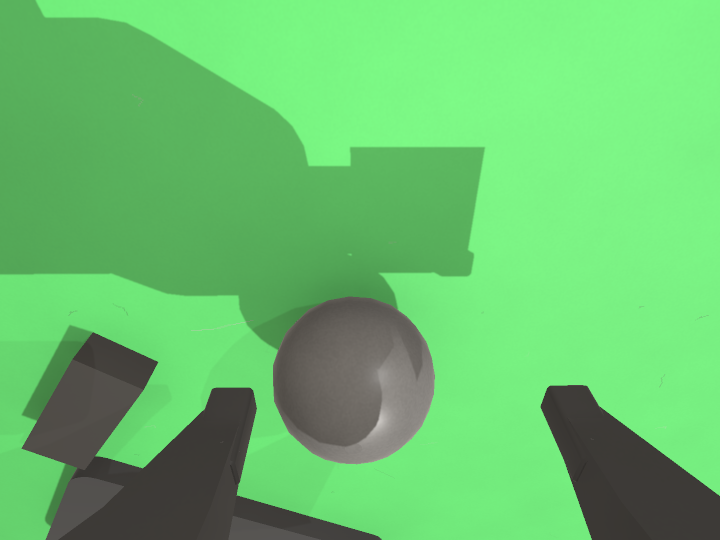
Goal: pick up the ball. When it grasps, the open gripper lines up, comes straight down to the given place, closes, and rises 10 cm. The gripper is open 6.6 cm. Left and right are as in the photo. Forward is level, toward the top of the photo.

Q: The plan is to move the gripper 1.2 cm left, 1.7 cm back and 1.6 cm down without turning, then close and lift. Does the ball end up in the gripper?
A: Yes.

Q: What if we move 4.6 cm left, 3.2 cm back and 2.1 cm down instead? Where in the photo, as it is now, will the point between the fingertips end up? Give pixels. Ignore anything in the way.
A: (240, 411)

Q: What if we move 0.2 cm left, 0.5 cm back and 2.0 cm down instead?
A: (386, 350)

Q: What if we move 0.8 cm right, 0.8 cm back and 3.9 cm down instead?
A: (411, 316)
